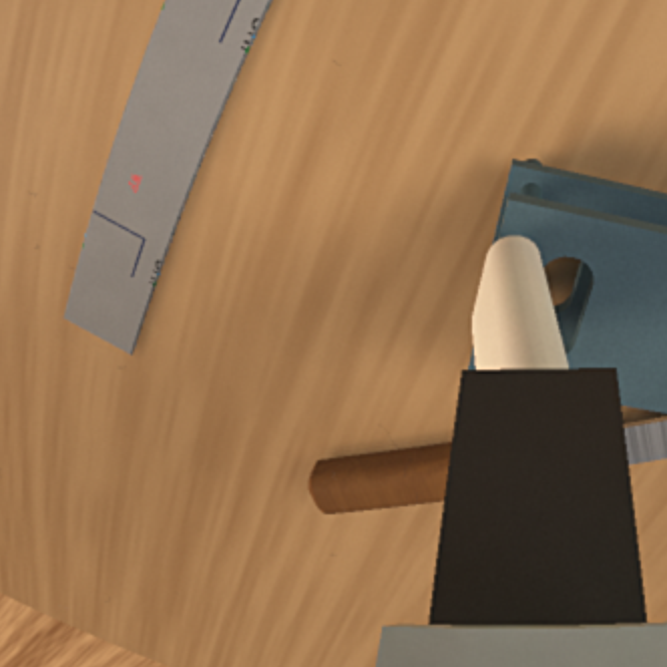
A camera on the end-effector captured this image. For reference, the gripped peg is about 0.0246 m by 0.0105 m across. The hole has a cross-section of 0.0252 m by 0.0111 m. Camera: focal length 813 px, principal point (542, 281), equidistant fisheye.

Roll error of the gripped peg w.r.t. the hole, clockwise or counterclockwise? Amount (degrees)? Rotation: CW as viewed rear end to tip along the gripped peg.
clockwise, 1 degree
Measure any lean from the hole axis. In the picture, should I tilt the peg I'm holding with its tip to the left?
No
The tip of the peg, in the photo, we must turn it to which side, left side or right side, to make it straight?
right
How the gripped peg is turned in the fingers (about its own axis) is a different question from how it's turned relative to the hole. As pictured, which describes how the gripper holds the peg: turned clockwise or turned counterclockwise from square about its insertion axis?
It's held turned clockwise from square.
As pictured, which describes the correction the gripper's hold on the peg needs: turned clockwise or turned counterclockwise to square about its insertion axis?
It needs to be turned counterclockwise.
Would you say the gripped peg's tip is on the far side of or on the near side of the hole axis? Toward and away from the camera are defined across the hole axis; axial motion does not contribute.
near side
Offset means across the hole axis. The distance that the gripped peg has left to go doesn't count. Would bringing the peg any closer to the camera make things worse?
Yes
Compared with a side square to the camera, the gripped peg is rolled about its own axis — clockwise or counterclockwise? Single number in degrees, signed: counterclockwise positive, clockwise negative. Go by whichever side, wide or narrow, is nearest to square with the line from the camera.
-21
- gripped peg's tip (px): (505, 291)
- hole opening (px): (558, 309)
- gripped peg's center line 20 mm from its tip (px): (514, 348)
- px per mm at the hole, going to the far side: 4.1
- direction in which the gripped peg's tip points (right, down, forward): [-0.12, -0.50, 0.86]
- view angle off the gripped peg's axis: 31 degrees
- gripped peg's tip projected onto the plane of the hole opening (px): (506, 279)
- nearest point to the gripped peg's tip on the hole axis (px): (558, 321)
